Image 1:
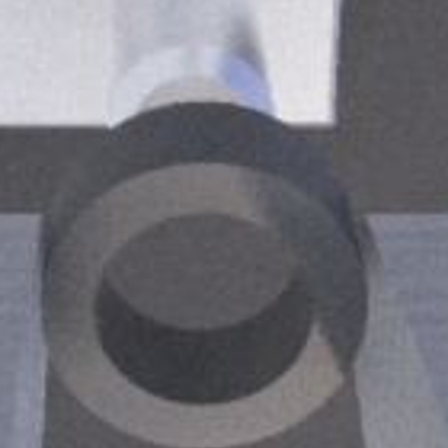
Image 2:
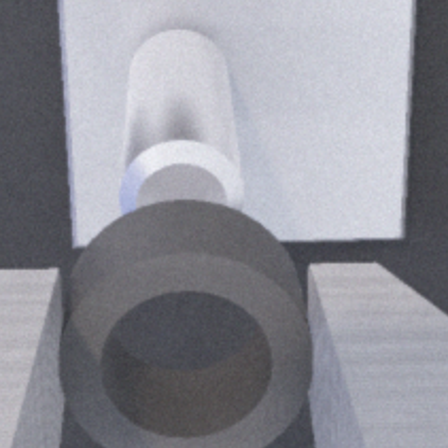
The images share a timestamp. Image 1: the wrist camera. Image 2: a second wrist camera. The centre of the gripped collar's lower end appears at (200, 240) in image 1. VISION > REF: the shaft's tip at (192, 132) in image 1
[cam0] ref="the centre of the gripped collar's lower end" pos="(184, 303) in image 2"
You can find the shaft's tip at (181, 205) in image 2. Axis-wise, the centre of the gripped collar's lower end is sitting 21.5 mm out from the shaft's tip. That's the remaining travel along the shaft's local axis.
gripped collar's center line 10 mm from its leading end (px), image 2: (186, 359)
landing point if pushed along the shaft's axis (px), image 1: (192, 127)

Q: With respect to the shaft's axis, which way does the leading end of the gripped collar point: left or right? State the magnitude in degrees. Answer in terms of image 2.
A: 0°
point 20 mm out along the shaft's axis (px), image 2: (183, 291)

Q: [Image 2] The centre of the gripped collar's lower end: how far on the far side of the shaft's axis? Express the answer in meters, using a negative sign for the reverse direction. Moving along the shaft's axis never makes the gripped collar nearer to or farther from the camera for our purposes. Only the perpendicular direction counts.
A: 0.001
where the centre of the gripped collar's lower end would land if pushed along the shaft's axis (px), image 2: (181, 209)
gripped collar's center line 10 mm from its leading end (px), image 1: (203, 303)
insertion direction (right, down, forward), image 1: [0.00, -0.50, 0.87]
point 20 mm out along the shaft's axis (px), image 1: (199, 237)
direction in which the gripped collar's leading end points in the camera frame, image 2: [-0.04, -0.37, 0.93]

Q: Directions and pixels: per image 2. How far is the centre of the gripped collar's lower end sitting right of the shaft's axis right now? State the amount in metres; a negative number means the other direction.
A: 0.000

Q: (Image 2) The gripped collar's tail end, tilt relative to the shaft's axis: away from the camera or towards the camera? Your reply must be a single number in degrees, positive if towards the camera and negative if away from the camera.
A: 0
